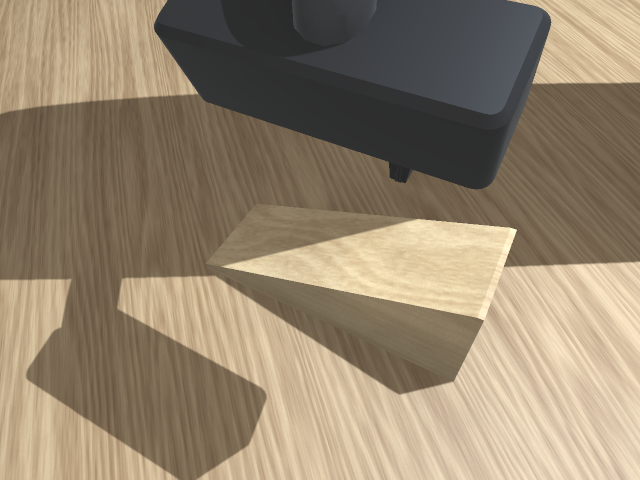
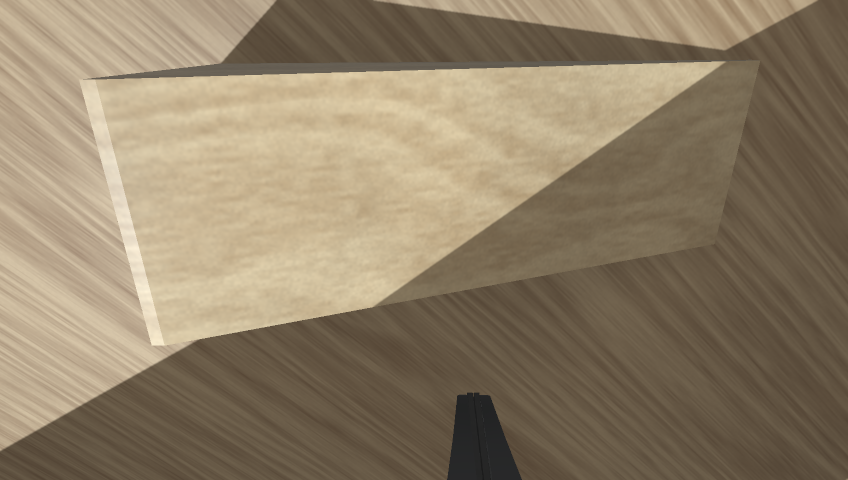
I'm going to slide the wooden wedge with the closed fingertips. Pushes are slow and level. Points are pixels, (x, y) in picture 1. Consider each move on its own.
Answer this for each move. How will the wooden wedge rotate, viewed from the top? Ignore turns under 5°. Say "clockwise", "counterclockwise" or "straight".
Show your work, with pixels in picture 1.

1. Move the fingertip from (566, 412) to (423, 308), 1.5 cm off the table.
Center of mass: (380, 277)
The line of the push goes through the center of mass.
That leaves almost no lever to turn it.
Answer: straight

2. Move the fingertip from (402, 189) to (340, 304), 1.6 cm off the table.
Center of mass: (380, 277)
Looking along the push, its line passes 0.8 cm right of the center of mass.
Pushing on the right turns it counterclockwise.
Answer: counterclockwise
